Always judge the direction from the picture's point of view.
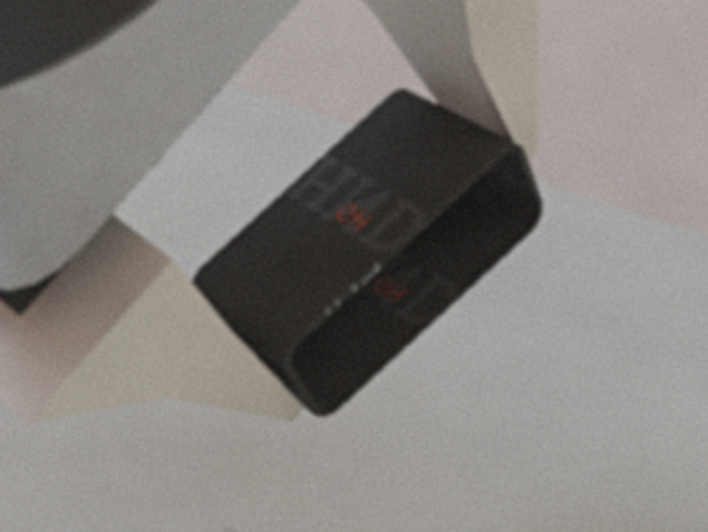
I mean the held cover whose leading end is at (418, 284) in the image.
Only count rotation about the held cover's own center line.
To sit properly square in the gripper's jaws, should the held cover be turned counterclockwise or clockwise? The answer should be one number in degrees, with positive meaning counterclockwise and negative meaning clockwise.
8

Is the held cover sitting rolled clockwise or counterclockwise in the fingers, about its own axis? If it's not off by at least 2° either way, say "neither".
clockwise
